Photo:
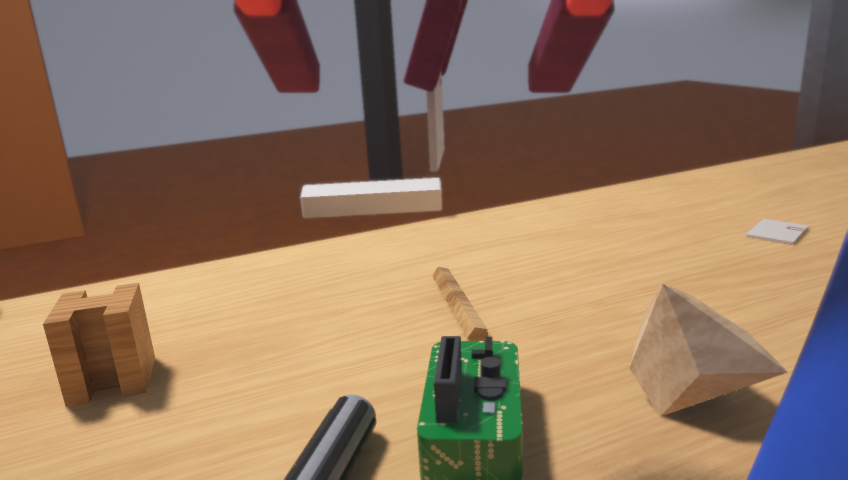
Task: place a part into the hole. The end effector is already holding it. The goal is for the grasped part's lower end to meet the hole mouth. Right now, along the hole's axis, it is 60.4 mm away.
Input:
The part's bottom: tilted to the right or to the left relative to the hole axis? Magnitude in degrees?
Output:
Left, 1°

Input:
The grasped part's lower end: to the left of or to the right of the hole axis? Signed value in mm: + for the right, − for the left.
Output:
-0.1

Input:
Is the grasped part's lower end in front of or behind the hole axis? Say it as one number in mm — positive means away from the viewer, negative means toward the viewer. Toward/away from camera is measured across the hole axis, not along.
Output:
6.4

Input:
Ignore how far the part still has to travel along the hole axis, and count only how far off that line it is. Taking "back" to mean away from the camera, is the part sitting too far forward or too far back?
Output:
too far back

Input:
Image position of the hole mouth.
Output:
(447, 357)

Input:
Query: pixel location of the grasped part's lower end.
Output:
(437, 160)

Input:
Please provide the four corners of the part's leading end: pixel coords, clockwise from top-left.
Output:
(437, 149), (444, 149), (437, 171), (430, 171)

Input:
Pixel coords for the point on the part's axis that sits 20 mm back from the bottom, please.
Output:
(434, 89)

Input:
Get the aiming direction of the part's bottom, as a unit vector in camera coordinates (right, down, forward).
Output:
[0.05, 0.93, 0.37]

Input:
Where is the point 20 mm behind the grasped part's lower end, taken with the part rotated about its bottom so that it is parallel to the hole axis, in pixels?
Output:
(434, 88)

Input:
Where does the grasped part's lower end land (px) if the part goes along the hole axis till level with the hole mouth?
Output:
(446, 347)

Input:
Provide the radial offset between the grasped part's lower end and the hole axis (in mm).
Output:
6.4 mm
